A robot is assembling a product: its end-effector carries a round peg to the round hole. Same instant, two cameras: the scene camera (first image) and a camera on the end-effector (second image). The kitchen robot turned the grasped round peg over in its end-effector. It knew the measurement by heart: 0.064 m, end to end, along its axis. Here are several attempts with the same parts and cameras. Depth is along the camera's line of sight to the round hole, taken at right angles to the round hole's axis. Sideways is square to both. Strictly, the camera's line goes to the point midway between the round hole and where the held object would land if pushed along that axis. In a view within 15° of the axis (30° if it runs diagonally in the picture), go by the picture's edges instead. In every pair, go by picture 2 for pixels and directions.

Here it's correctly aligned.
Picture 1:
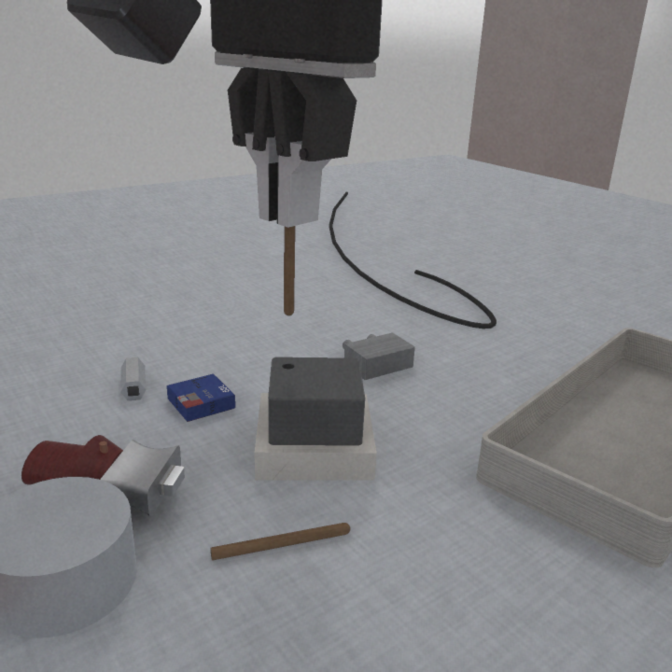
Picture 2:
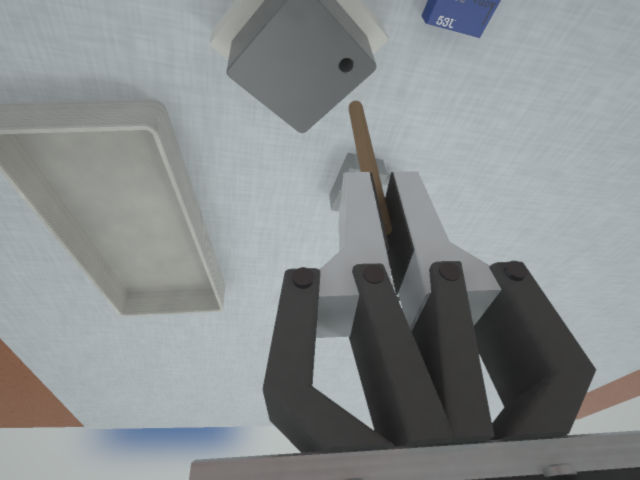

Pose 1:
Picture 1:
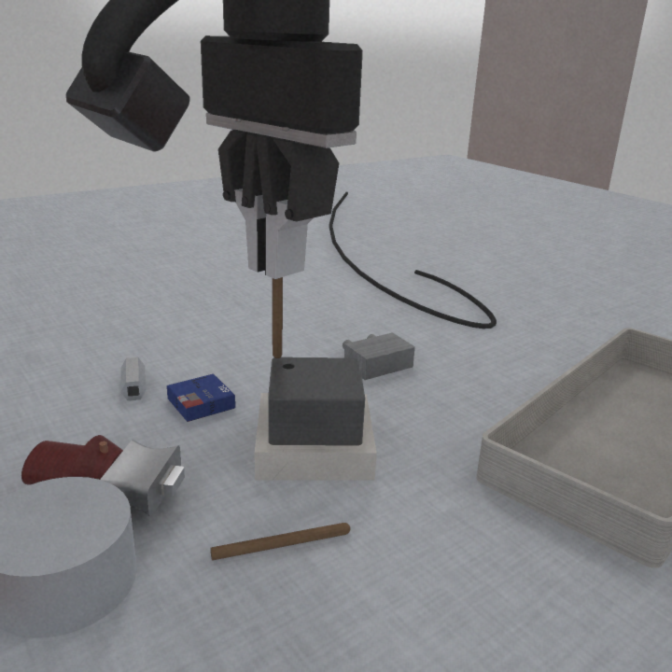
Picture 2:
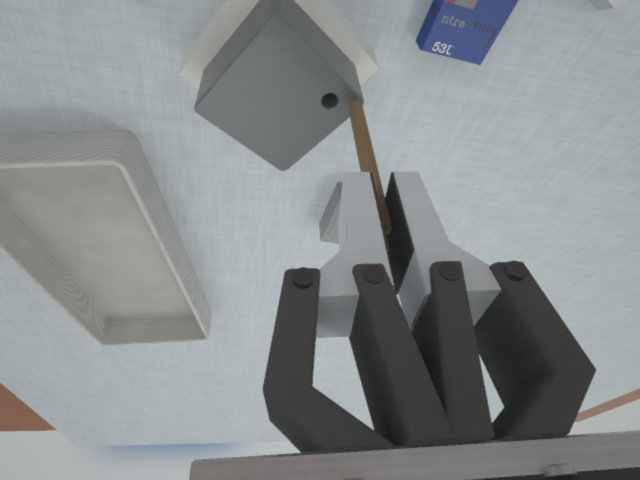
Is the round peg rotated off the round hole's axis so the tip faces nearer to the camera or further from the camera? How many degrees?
0°

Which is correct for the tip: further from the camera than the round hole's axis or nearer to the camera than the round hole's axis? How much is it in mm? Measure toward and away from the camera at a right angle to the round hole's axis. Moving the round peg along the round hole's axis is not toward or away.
2.8 mm further

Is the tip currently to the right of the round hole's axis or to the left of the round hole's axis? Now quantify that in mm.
9.1 mm right

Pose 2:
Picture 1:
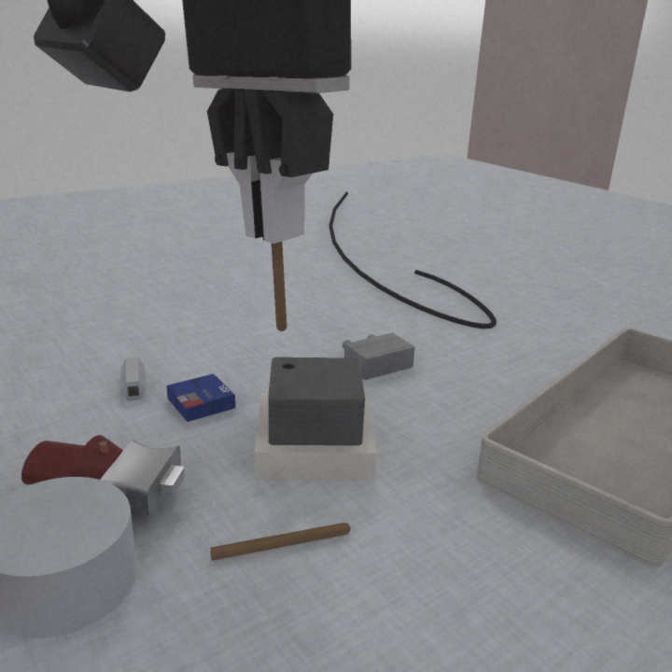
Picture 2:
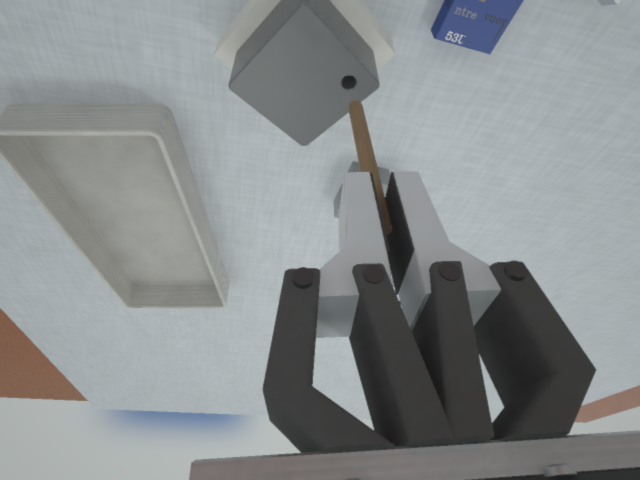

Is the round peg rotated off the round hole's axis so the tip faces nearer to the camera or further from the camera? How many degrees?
1° further

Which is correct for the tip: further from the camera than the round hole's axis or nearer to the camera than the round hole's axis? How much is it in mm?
4.2 mm nearer

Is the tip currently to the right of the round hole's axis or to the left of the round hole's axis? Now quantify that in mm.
1.4 mm right

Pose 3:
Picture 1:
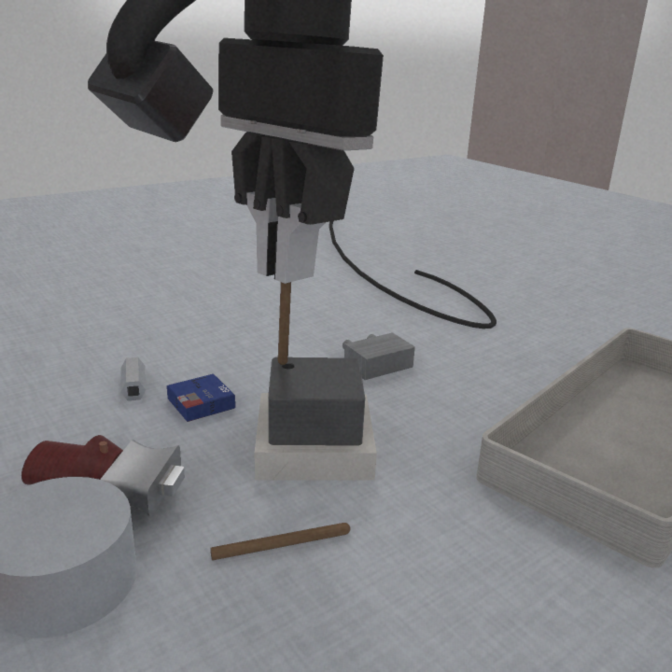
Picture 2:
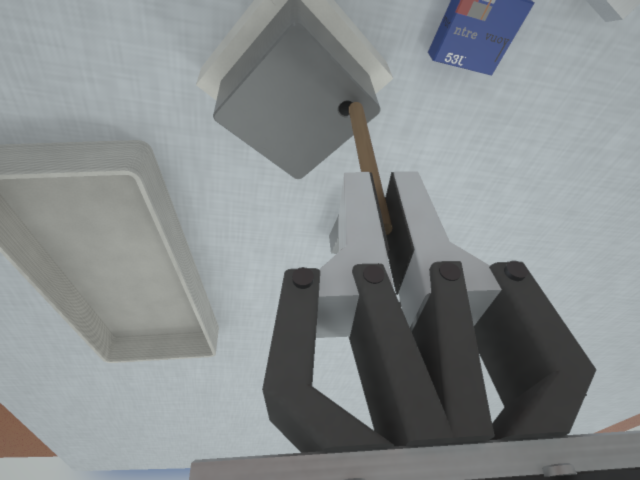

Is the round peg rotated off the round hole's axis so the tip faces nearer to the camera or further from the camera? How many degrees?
2° nearer

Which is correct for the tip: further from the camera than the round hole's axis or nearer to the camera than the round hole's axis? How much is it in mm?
0.4 mm nearer

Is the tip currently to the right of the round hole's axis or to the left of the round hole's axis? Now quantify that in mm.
3.4 mm right

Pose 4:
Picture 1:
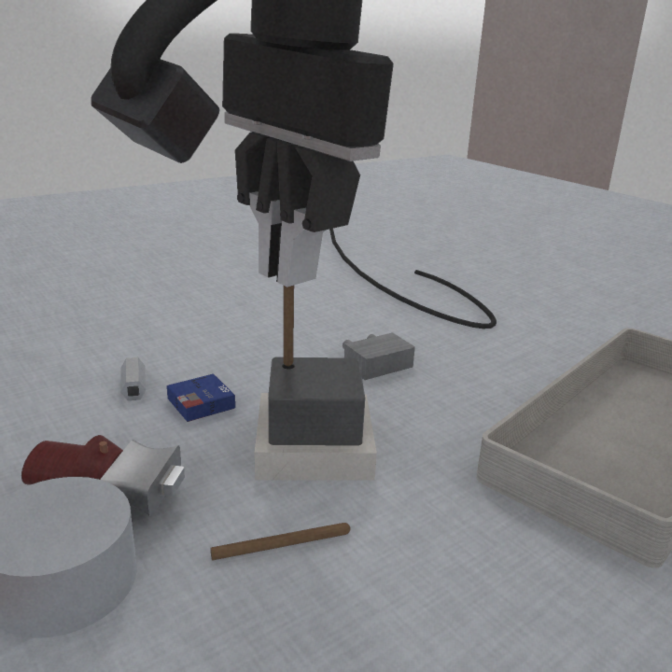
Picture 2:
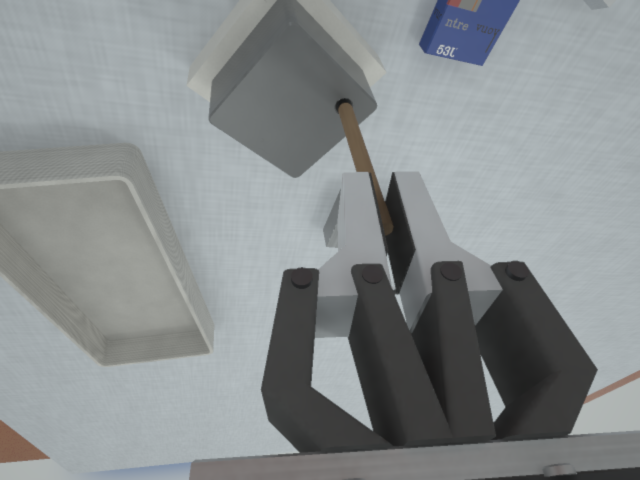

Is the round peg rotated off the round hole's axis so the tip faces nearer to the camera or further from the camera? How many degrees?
0°

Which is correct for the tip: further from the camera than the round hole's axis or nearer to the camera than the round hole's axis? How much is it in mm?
0.1 mm further

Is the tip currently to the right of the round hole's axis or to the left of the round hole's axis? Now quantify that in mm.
0.2 mm right

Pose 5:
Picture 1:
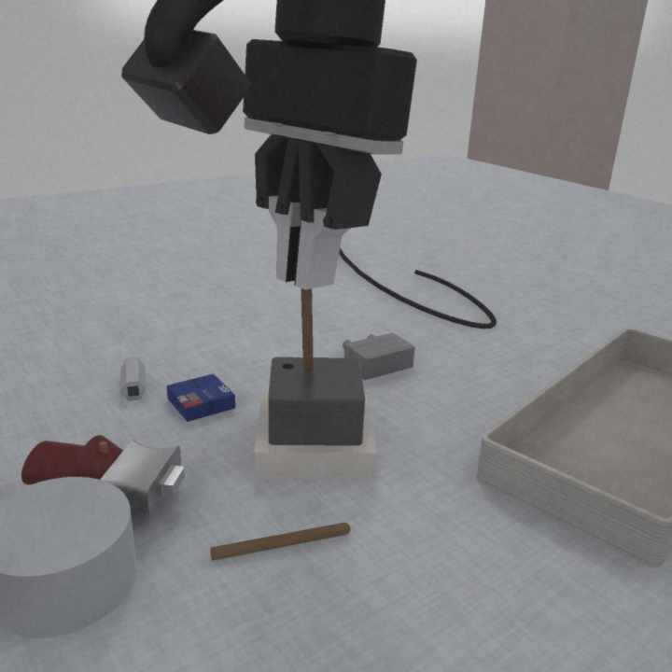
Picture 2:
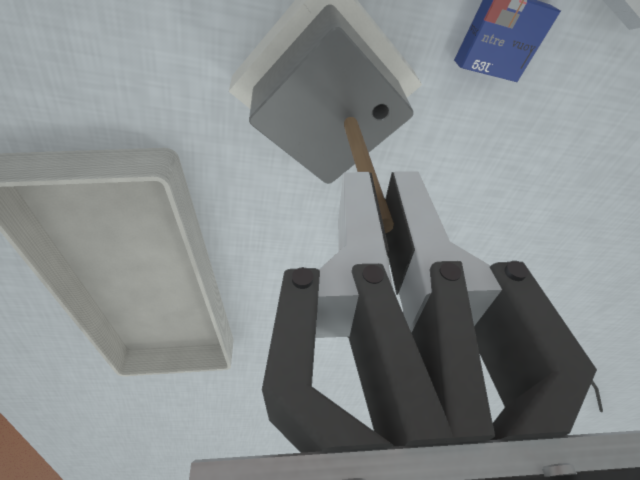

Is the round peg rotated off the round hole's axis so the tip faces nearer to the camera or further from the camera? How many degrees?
2° further

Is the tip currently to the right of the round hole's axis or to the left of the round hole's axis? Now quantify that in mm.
12.5 mm left
